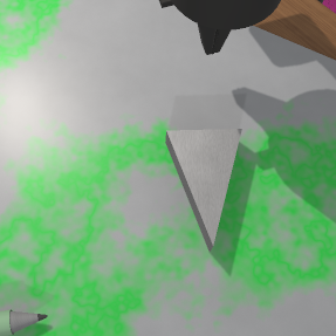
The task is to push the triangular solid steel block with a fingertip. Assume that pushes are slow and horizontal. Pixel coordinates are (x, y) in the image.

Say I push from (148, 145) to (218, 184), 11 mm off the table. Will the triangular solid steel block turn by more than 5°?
No.
